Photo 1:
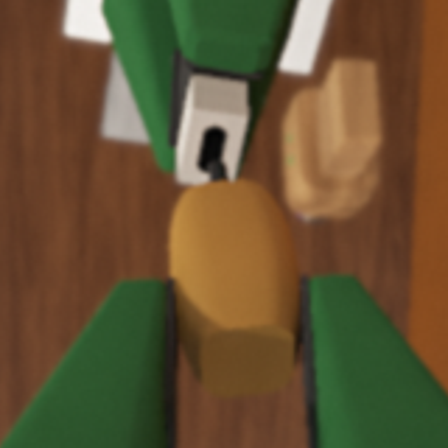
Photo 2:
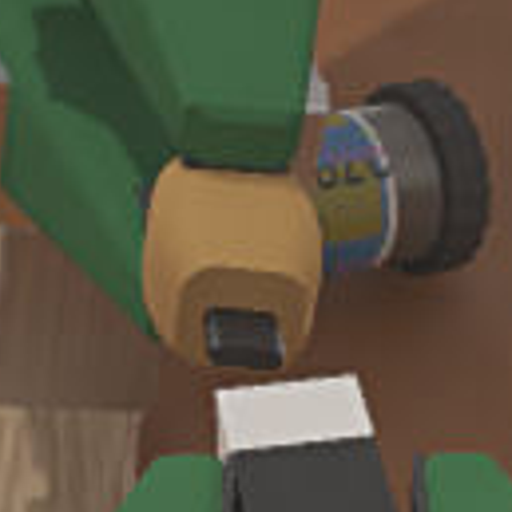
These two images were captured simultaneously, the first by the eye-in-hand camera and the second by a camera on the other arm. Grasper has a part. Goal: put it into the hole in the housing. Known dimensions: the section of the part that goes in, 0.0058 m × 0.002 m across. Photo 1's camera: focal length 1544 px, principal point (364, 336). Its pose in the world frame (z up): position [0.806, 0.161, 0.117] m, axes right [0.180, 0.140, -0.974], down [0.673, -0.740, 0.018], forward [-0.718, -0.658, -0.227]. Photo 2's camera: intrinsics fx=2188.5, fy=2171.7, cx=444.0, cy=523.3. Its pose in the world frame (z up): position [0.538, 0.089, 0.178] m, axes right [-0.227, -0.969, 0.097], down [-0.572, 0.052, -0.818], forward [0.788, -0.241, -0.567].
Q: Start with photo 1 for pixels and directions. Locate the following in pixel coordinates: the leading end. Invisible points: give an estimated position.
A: (218, 180)

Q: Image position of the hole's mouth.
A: (211, 149)

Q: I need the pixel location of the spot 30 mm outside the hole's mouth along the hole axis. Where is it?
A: (213, 333)

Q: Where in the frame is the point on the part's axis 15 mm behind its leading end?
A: (234, 281)

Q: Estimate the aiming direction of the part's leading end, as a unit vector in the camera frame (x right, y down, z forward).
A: [-0.17, -0.73, 0.66]

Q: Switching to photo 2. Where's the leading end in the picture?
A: (246, 357)

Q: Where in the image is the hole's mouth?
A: (286, 416)

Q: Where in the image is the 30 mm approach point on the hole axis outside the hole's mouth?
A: (226, 188)

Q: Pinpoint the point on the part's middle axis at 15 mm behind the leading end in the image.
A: (231, 261)

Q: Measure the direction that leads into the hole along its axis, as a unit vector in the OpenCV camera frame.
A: [0.22, 0.66, -0.72]

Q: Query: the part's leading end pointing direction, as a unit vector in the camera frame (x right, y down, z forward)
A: [0.15, 0.57, -0.81]

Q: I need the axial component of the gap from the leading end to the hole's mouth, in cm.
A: 0.8

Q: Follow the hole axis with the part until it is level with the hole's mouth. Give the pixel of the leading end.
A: (263, 423)

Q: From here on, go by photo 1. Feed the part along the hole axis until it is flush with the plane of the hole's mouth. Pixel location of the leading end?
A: (217, 137)

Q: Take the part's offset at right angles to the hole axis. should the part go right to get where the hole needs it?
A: no

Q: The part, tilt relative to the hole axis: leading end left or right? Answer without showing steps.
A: Left

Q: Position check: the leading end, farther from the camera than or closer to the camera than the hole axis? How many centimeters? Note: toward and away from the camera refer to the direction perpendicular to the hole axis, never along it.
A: 0.2 cm closer

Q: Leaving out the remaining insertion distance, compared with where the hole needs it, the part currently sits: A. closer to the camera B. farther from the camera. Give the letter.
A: A

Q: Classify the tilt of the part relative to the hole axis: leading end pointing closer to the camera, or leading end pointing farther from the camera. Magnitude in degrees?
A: 5° closer

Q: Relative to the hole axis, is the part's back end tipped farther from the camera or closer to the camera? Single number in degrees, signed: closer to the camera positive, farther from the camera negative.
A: -5

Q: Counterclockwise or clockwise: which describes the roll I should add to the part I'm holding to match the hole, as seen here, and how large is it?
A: Clockwise, 11°.
